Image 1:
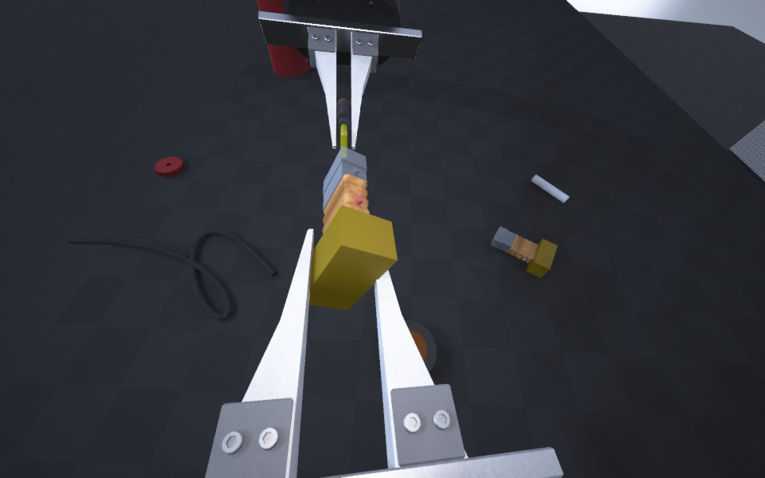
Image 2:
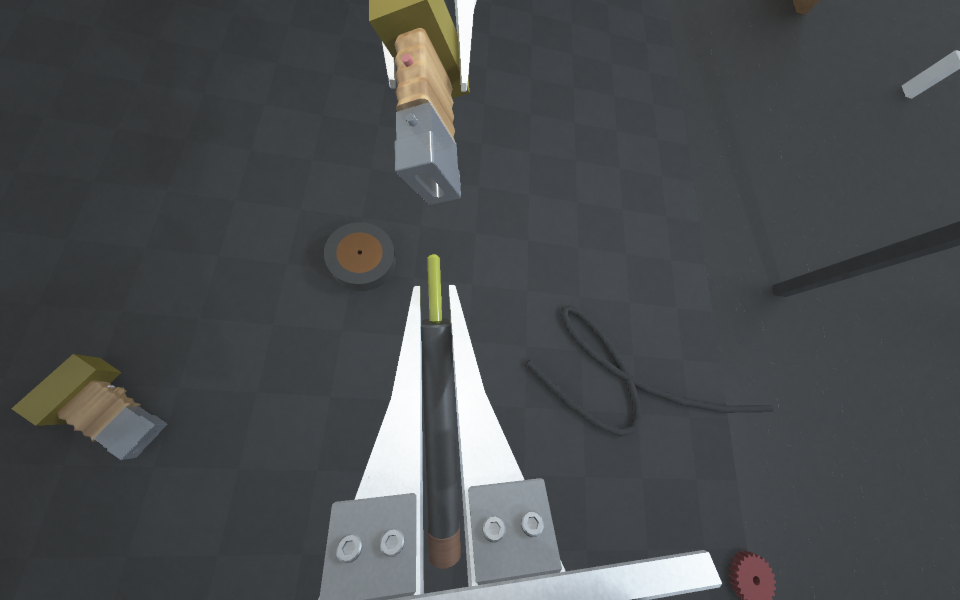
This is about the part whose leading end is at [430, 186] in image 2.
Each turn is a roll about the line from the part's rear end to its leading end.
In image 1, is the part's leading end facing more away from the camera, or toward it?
away
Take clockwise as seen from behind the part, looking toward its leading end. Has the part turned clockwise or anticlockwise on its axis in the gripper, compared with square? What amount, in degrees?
clockwise, 24°
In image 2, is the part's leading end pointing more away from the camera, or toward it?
toward
